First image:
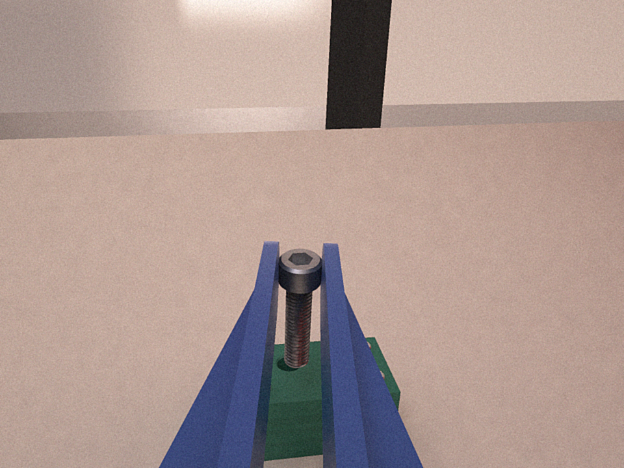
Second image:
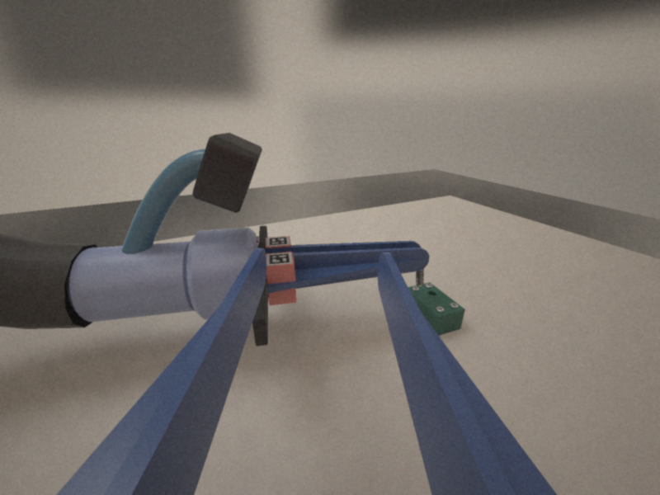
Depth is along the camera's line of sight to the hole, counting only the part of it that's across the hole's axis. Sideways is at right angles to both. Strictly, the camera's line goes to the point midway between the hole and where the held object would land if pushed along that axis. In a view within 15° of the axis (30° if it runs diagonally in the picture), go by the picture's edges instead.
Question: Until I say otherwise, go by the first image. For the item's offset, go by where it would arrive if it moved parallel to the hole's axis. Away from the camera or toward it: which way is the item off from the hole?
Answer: toward
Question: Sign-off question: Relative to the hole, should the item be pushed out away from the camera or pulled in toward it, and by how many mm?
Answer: Out away from the camera, 13 mm
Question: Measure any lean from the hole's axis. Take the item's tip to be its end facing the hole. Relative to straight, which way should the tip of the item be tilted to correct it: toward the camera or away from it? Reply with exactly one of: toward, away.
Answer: toward
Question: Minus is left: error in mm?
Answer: 2 mm
